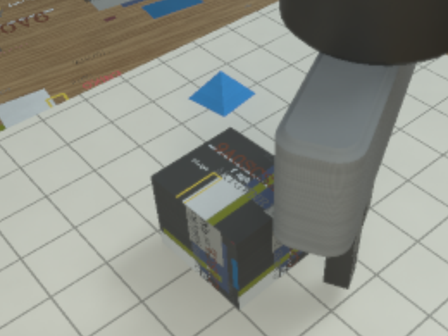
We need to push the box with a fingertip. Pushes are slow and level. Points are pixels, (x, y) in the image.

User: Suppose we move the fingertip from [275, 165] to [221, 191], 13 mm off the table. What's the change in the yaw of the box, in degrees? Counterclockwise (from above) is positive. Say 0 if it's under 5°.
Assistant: 31
